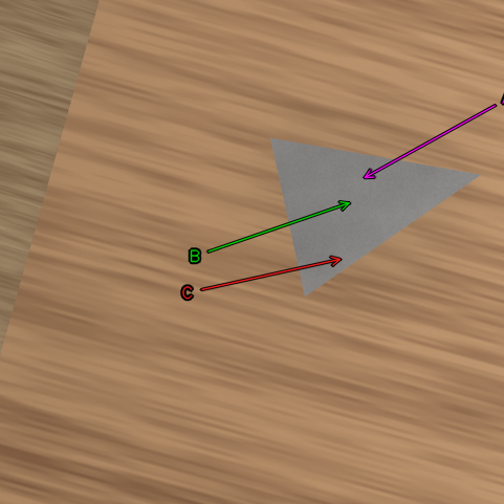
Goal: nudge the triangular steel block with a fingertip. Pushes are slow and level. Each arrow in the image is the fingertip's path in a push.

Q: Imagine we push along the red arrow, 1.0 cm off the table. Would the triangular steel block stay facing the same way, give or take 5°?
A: No.
